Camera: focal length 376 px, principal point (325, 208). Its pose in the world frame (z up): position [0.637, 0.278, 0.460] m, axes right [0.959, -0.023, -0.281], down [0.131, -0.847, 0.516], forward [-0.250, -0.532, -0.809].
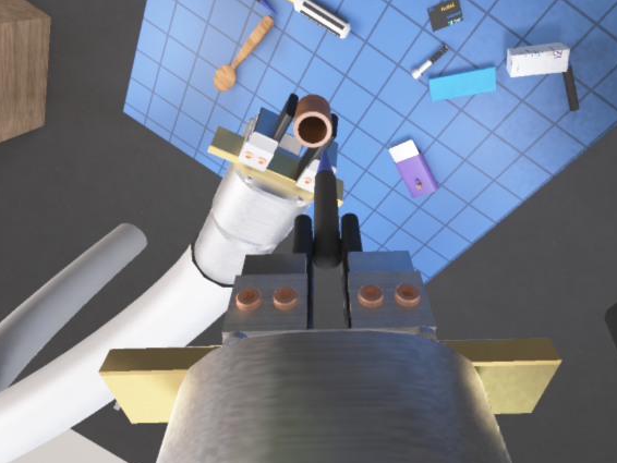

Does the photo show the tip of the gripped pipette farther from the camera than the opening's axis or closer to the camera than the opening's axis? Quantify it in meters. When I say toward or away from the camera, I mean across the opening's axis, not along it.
Closer, 0.003 m

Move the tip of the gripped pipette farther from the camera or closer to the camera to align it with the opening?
Farther

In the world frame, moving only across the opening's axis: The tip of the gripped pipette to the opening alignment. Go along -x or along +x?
-x

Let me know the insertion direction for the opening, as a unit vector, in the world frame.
[-0.29, 0.06, -0.95]

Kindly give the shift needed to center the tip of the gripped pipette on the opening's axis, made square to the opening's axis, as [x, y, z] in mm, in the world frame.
[-5.7, -2.3, 1.6]

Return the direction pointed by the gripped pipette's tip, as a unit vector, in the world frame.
[-0.29, 0.06, -0.95]

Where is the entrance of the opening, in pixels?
(312, 130)

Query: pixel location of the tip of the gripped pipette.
(324, 151)

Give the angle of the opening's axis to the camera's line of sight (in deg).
24°

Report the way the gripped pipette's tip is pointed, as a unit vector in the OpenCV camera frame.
[-0.01, -0.58, 0.82]

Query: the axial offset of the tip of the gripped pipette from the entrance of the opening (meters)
0.029 m

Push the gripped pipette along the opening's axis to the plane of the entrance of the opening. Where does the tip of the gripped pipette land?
(323, 125)

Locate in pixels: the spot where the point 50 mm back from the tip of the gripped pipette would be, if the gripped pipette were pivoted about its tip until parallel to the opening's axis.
(326, 217)
